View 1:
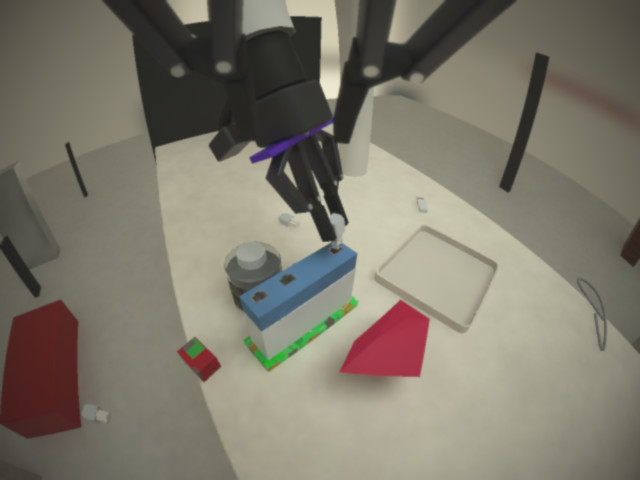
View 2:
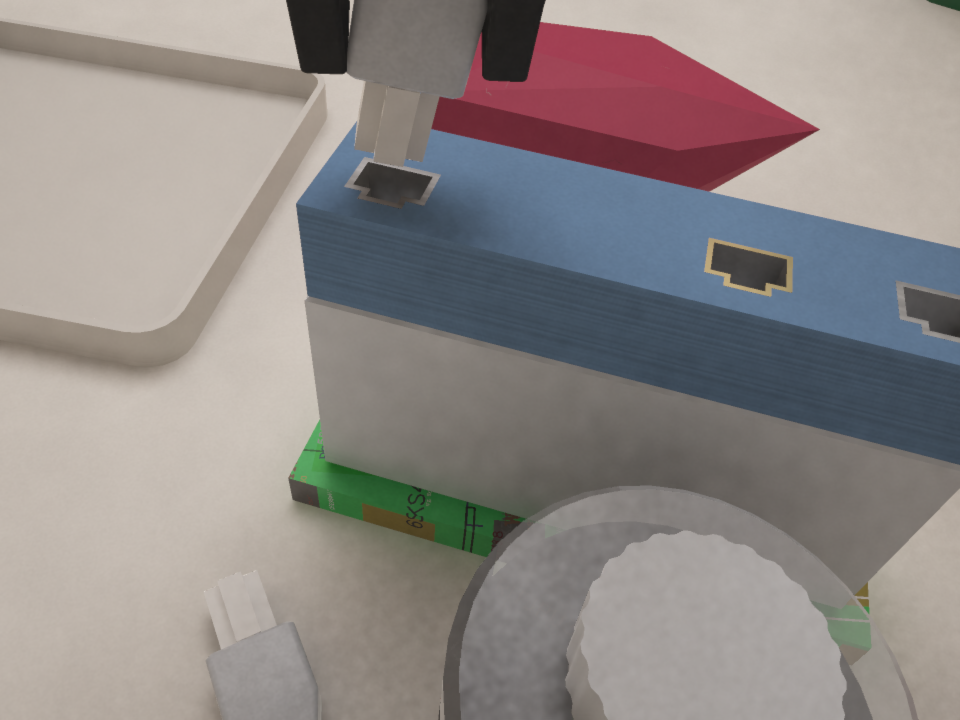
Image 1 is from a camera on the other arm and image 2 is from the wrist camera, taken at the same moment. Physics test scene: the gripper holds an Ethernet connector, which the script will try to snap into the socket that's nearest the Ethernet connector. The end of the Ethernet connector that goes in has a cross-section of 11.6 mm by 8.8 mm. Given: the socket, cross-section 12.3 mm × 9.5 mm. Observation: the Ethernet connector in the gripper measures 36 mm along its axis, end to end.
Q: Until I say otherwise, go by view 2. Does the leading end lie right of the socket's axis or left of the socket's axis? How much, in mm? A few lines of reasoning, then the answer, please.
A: Leading end at [389, 144], socket at [393, 180]
Gap along the axis ≈ 6.8 mm
Pushed straight in, it lands at [389, 177]
Its miss has a component of 3.6 px left
Scale that way ≈ 5.68 px/mm
Offset = 3.6 / 5.68 = 0.6 mm
Answer: Left, 0.6 mm

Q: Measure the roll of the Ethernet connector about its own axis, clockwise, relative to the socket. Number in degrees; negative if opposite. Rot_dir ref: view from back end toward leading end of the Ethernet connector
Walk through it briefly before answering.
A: Across its leading end, its midline runs from [355, 137] to [422, 150]
Matched to the socket, that would run from [357, 131] to [420, 157]
So it's rolled about 19° counterclockwise
Answer: -19

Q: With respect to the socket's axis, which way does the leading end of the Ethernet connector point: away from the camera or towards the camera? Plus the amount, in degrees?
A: Away, 5°

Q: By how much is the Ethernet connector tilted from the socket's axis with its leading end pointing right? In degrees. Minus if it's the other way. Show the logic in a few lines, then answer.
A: Leading end at [389, 144]
20 mm back along its center line: [411, 39]
If it were straight, that would be at [387, 30]
The difference has a component of 23.7 px right
At about 6.63 px/mm, that's 23.7 / 6.63 = 3.6 mm
Its back end leans asin(3.6 / 20) = 10° that way, so its leading end points left
Answer: -10

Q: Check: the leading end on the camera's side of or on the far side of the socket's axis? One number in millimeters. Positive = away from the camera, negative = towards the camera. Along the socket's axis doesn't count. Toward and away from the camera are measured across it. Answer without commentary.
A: 1.0

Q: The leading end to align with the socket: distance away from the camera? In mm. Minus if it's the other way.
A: -1.0

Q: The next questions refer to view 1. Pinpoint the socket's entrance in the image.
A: [336, 249]

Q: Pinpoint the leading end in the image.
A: [337, 244]

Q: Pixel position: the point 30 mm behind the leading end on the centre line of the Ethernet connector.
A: [334, 223]

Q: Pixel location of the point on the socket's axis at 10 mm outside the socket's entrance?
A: [336, 242]

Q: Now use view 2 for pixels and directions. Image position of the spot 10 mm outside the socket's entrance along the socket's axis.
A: [392, 131]

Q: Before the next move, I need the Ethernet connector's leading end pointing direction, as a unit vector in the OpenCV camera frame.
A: [-0.26, 0.58, 0.77]

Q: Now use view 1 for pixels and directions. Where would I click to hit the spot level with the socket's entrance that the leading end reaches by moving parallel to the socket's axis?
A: [337, 249]

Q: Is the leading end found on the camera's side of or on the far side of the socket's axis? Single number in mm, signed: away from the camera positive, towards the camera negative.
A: 0.2

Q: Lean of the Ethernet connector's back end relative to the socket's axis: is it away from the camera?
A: No
